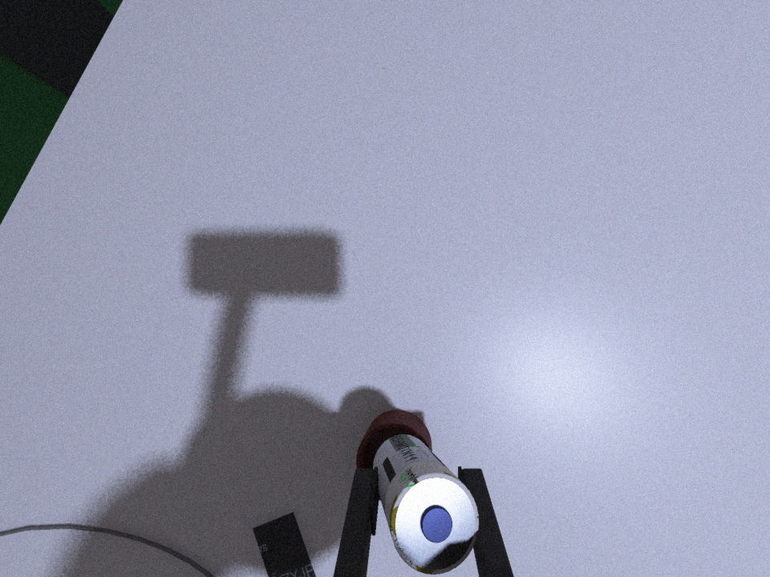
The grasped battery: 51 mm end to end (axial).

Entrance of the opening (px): (394, 463)
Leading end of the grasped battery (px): (402, 466)
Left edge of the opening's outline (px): (363, 455)
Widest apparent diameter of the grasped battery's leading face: 65 px
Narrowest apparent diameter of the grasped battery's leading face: 59 px
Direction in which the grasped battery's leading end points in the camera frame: [-0.14, 0.20, 0.97]
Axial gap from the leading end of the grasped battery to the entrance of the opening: 5.8 mm
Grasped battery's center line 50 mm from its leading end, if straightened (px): (392, 540)
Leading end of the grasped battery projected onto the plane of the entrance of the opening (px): (403, 460)
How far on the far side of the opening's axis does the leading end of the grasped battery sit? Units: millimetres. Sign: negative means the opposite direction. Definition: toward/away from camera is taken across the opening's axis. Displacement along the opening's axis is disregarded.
-2.0
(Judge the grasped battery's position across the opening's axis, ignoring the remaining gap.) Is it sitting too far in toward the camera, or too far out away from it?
Too far in toward the camera
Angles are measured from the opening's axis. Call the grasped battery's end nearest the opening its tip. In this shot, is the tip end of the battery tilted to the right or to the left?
It's tilted to the left.
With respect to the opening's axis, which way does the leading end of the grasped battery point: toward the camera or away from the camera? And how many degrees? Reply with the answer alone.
Away, 8°
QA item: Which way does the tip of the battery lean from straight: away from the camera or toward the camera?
The tip leans 8° away from the camera.
